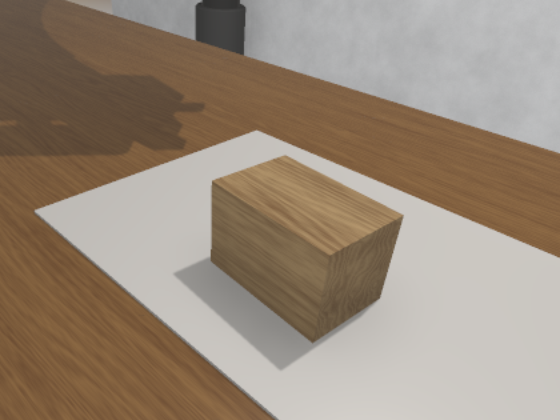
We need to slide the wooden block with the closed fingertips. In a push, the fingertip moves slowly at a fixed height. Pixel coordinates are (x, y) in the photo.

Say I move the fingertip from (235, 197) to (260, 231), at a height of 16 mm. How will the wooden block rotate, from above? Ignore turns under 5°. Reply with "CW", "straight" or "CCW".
straight
